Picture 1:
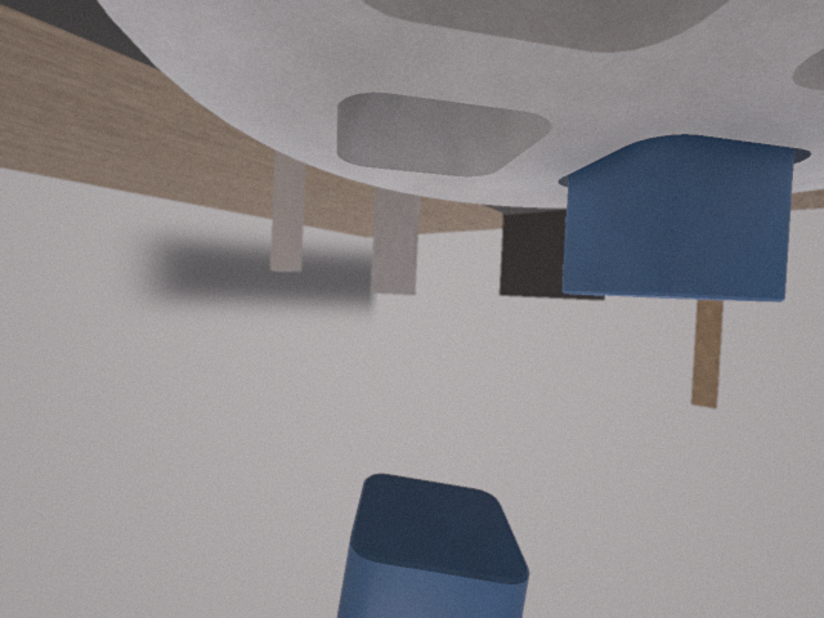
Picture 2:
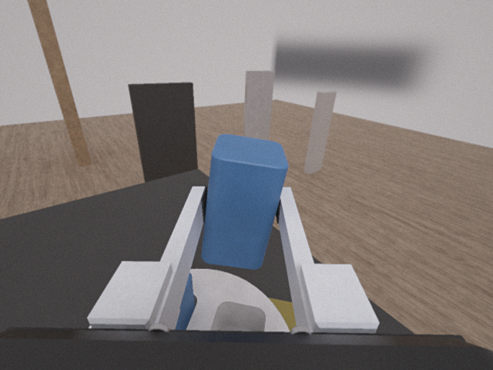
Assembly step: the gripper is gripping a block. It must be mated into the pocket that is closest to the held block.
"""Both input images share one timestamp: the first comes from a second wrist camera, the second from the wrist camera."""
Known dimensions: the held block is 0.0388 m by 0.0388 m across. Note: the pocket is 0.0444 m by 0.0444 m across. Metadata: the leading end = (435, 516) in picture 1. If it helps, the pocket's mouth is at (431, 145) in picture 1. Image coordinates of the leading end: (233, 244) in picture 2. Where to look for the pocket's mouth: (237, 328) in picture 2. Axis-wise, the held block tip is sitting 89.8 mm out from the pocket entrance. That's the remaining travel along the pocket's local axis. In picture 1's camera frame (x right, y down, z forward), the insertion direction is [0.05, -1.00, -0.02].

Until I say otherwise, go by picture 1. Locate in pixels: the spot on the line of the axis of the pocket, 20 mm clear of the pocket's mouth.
(427, 229)

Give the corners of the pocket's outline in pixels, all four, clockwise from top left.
(336, 86), (570, 117), (486, 179), (337, 164)

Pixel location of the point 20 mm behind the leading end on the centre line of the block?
(422, 595)

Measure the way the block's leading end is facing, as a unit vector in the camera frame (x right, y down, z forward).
[0.16, -0.99, -0.01]

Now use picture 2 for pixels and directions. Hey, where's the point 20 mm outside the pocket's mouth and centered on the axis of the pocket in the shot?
(238, 313)

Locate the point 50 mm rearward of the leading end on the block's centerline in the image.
(244, 180)

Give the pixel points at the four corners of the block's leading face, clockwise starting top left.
(210, 223), (259, 230), (261, 270), (200, 262)

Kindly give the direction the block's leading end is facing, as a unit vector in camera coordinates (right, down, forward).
[-0.16, 0.87, 0.46]

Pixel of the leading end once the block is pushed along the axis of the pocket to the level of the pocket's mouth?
(231, 325)

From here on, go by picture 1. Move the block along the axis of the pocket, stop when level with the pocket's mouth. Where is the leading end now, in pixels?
(453, 149)

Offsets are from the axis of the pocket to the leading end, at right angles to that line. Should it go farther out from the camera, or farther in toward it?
Farther in toward the camera, 3 mm.

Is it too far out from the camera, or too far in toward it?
Too far out from the camera, 3 mm.

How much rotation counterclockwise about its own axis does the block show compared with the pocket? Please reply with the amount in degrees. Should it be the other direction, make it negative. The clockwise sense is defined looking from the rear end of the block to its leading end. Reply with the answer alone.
+10.1

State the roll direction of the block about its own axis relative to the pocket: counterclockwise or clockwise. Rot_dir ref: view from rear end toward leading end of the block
Counterclockwise

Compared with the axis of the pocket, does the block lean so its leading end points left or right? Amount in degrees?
Right, 6.7°

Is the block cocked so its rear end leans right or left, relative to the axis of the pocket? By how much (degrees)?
Left, 6.7°

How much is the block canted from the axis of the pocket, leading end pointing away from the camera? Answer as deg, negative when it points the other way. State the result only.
+1.0

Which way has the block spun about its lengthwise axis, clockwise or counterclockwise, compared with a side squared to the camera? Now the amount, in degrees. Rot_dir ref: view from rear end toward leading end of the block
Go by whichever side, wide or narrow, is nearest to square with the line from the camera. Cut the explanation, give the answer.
Clockwise, 8.9°

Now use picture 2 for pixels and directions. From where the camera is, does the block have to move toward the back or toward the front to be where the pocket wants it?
front

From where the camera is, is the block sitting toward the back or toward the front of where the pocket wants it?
back
